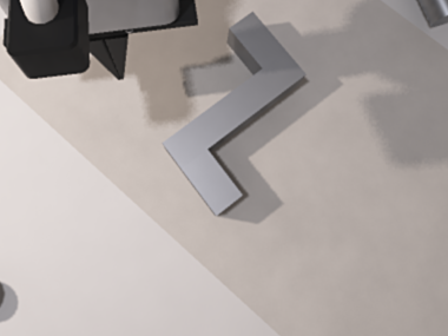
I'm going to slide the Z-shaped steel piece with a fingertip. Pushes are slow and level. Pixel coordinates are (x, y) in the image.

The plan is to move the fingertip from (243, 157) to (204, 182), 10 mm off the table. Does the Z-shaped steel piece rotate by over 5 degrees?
Yes.
